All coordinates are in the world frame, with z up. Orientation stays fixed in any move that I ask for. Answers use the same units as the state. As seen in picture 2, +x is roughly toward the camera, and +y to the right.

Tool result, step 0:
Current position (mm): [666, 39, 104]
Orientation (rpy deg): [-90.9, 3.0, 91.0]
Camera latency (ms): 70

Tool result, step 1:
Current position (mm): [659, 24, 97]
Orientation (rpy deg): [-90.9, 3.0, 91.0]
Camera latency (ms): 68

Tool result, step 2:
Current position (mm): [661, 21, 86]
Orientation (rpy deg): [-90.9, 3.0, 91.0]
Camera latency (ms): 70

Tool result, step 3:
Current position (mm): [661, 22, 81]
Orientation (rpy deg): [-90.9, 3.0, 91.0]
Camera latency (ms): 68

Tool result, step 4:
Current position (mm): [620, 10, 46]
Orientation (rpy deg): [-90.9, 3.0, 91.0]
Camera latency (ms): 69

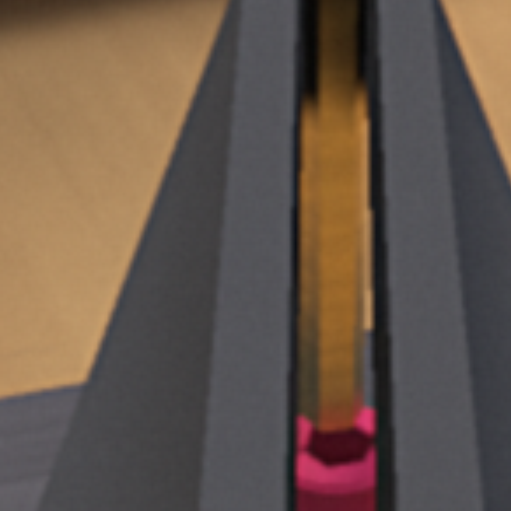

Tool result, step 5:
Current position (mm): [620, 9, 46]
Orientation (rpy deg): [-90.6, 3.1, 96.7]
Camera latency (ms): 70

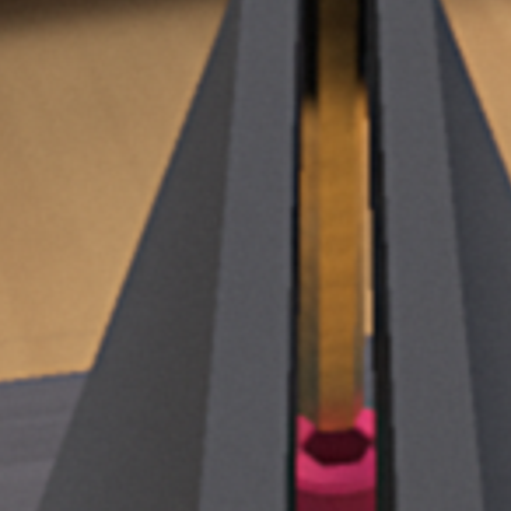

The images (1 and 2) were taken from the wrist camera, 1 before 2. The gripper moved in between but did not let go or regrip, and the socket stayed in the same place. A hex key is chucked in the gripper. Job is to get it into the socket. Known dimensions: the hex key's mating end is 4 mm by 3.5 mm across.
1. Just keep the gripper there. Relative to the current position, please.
[0, 0, 0]

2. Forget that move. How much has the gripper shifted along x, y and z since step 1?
[-39, -15, -51]
